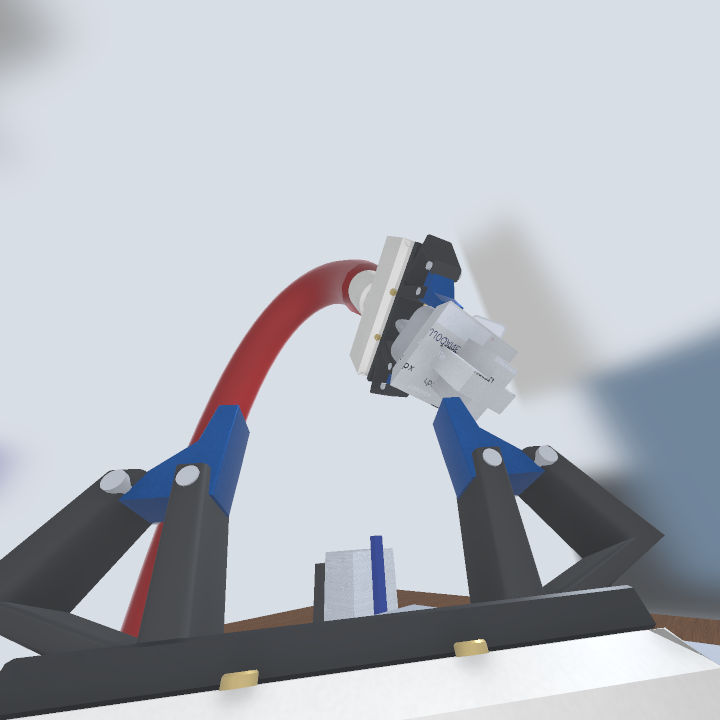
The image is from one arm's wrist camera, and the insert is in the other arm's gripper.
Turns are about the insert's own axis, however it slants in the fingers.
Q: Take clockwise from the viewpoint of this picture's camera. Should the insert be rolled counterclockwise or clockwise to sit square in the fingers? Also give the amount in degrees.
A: counterclockwise, 16°

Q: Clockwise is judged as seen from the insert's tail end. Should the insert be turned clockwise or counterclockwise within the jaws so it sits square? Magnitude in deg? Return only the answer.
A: clockwise, 16°

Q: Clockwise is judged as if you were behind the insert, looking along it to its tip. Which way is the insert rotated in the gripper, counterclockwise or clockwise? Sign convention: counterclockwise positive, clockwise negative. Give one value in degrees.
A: 16

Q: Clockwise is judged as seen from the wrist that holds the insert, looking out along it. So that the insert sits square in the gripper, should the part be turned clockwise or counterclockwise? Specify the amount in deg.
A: clockwise, 16°
